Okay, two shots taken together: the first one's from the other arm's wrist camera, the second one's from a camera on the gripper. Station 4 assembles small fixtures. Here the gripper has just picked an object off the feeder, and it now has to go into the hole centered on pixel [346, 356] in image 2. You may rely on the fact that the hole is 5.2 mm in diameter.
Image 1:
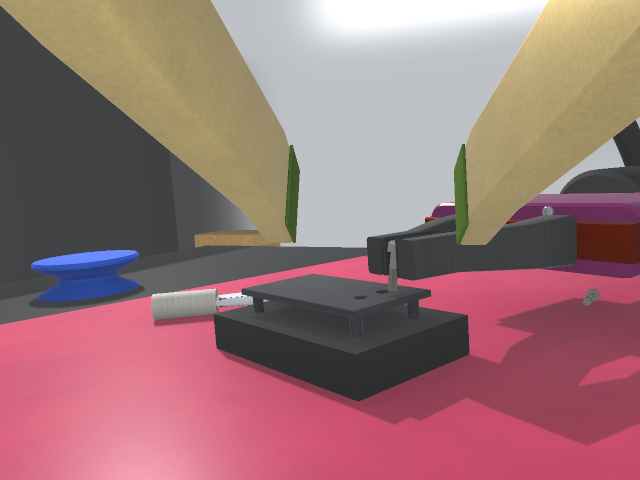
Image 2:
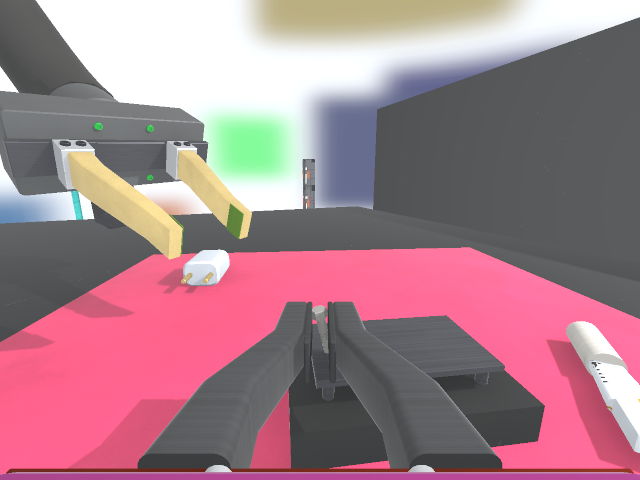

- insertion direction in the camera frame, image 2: [0.00, 0.98, 0.22]
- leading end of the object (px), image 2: (328, 350)
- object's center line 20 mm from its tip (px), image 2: (318, 309)
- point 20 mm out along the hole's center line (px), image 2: (347, 314)

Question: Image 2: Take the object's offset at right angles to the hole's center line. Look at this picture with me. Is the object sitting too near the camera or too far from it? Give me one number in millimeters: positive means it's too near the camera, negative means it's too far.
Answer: -1 mm

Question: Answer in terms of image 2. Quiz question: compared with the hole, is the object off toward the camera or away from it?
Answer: Away from it

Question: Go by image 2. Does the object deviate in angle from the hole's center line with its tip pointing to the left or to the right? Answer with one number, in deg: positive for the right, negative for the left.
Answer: +13

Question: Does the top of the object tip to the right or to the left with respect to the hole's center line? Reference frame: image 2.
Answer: left

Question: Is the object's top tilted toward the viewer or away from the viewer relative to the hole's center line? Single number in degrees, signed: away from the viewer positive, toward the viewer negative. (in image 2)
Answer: -2
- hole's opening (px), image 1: (382, 291)
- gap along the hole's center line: 2 mm
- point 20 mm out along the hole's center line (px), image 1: (380, 245)
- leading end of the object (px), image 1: (391, 289)
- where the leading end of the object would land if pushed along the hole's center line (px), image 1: (392, 294)
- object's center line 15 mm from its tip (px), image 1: (395, 255)
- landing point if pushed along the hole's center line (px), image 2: (328, 355)

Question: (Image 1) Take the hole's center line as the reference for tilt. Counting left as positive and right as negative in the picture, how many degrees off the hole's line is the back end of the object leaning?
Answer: -9°
